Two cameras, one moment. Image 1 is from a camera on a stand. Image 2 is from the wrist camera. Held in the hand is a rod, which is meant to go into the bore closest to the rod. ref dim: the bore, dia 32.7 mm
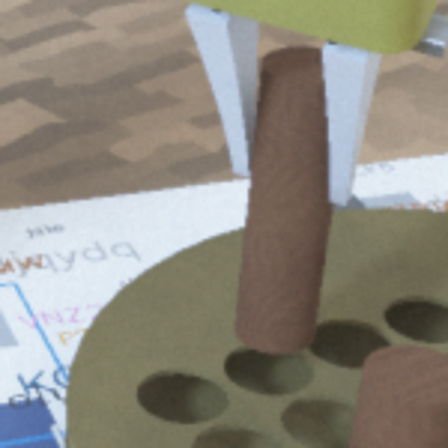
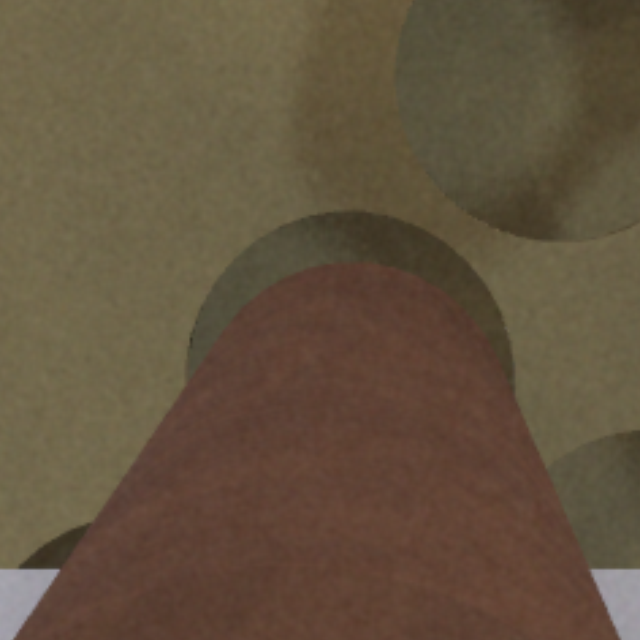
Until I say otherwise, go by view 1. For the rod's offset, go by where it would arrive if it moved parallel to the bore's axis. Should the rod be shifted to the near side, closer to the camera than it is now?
No
